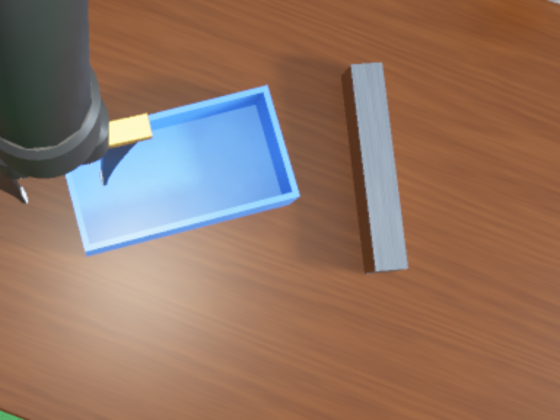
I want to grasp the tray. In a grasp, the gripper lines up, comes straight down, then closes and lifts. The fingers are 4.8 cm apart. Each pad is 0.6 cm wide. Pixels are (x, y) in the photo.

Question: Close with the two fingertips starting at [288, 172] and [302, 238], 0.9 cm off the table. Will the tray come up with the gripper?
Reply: No
